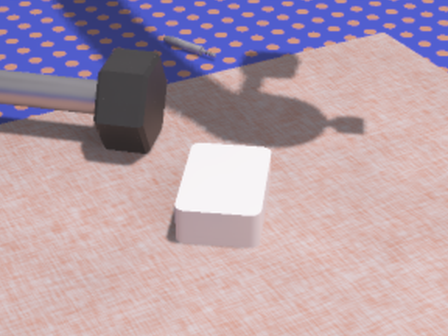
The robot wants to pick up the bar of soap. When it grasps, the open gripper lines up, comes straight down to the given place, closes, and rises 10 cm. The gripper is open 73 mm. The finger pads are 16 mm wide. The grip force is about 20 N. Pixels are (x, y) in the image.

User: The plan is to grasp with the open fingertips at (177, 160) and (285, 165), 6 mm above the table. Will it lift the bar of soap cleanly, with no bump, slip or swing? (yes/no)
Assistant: no
